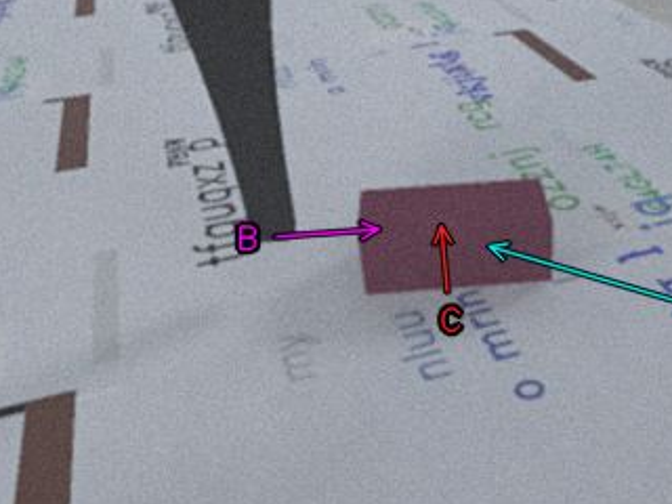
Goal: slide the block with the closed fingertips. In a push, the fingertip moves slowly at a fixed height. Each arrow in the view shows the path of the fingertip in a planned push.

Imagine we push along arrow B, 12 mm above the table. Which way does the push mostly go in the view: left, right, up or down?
right

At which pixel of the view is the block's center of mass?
(455, 234)

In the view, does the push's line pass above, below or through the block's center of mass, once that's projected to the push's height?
Through it

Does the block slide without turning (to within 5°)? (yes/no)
yes
